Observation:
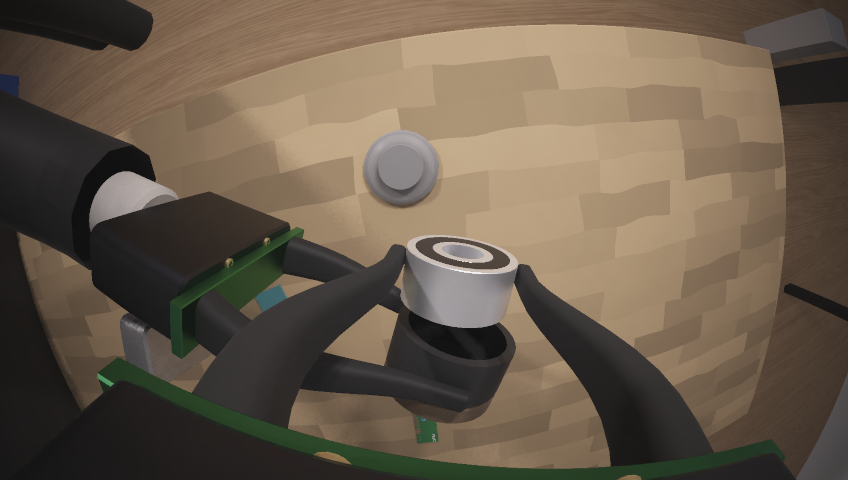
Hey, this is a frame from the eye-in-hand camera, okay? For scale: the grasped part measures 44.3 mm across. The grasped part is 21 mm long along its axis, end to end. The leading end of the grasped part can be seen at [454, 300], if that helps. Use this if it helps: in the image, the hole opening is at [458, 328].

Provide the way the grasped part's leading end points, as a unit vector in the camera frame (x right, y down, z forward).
[-0.14, 0.95, 0.28]

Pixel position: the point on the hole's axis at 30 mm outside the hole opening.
[480, 266]

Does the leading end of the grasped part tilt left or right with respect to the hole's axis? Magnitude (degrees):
right, 7.3°

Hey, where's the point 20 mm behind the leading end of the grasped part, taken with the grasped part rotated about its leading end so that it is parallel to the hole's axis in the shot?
[468, 256]

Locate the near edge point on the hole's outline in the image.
[450, 354]

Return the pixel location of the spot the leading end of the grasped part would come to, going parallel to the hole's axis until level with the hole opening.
[444, 327]

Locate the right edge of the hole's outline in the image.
[506, 344]

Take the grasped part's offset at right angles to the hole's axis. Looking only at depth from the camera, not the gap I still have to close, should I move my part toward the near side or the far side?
Toward the far side.

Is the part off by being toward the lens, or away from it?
Toward the lens, 3.6 mm.

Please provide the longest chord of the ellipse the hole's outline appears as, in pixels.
103 px

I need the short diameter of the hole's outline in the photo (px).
49 px

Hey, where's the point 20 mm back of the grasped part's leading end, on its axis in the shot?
[462, 254]
